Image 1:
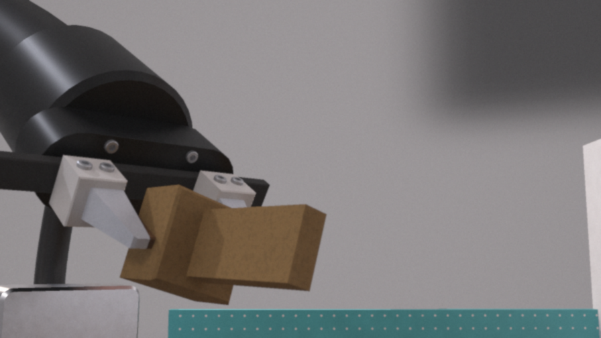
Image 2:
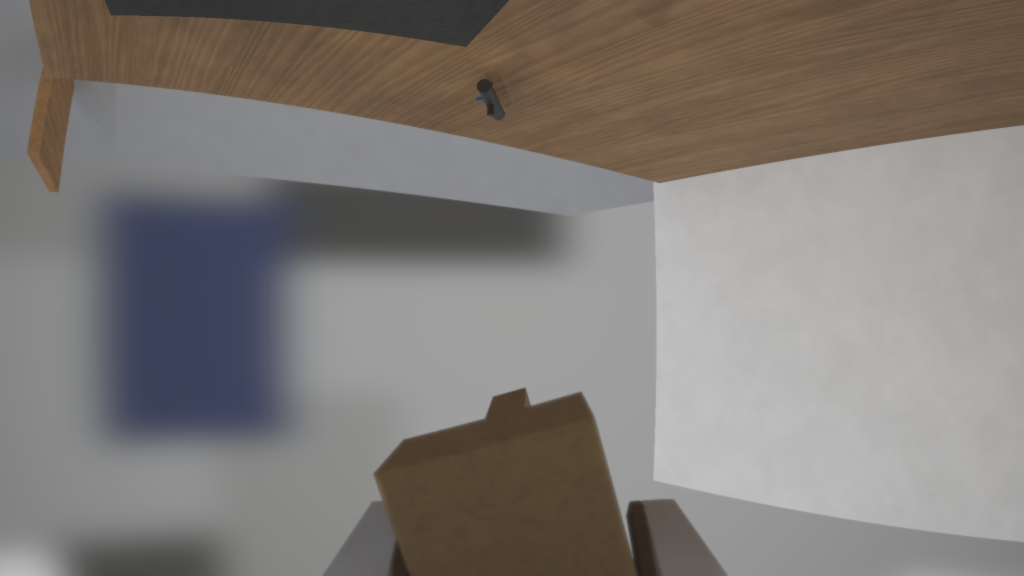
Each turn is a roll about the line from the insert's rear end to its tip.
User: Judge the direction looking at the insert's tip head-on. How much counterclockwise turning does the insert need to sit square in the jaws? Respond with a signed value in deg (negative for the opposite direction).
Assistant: 15.9
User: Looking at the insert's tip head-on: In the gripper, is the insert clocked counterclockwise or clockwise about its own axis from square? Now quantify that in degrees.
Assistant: Clockwise, 15.9°
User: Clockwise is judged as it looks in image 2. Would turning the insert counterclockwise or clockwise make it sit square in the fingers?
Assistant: Clockwise
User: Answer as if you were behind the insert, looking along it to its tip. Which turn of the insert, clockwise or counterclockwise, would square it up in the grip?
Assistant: Clockwise
